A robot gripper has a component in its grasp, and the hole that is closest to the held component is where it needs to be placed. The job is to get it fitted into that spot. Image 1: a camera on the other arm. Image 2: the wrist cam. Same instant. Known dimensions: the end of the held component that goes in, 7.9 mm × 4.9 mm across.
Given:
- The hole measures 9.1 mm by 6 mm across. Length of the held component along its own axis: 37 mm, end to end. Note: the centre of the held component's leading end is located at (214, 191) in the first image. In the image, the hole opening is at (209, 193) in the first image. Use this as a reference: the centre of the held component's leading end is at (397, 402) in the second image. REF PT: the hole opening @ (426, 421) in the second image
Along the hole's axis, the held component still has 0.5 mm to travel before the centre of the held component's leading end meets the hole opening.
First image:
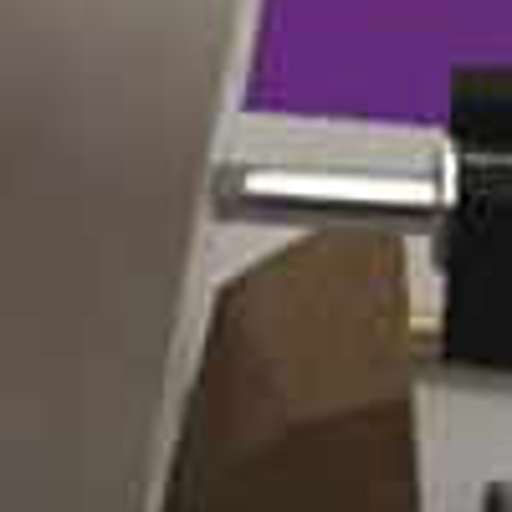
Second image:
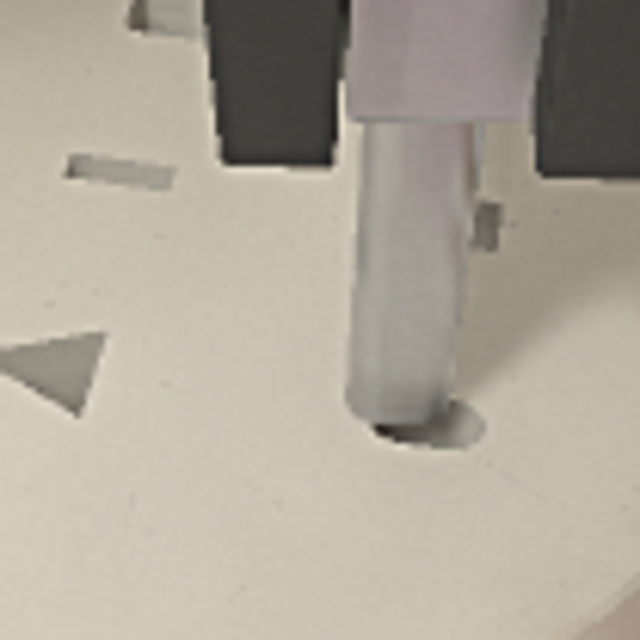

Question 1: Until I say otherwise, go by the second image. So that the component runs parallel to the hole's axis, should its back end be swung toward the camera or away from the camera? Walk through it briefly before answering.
If it were straight, the component would be seen about 55° from end-on
It's seen about 47° from end-on
Its back end leans 55 - 47 = 8° toward the camera, so its tip points away from the camera
So: away
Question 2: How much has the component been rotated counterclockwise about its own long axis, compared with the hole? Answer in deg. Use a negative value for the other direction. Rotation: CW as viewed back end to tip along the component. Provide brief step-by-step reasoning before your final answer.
Across its tip, its midline runs from (345, 402) to (448, 401)
Matched to the hole, that would run from (346, 395) to (448, 408)
So it's rolled about 11° counterclockwise
So: 11
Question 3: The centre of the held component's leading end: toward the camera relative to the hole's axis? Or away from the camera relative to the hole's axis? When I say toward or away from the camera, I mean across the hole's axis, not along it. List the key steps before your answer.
The second image: tip at (397, 402), hole at (426, 421)
The first image: tip at (214, 191), hole at (209, 193)
Let g be the gap along the axis, d the offset away from the second image's camera, and s the offset to the right in the second image
s ≈ -2.4 mm
In the second image it looks 1.0 mm out along the axis: 0.82 g + 0.58 d + 0.01 s = 1.0
In the first image it looks -0.3 mm across the axis (down is positive): 0.85 d + 0.53 s = -0.3
Solving: g = 0.4 mm, d = 1.1 mm
So: away
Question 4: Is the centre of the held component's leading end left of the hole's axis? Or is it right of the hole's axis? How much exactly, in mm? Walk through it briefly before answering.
Tip at (397, 402), hole at (426, 421)
Gap along the axis ≈ 0.5 mm
Pushed straight in, it lands at (396, 408)
Its miss has a component of 31.5 px left
Scale that way ≈ 13.18 px/mm
Offset = 31.5 / 13.18 = 2.4 mm
So: left, 2.4 mm
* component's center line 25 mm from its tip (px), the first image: (430, 205)
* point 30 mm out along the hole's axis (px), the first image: (467, 244)
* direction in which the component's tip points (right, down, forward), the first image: [-0.99, -0.05, 0.09]
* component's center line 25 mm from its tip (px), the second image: (429, 74)
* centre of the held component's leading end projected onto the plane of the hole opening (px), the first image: (210, 190)
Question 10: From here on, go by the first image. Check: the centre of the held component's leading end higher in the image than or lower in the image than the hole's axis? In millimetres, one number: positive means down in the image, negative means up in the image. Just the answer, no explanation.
-0.3
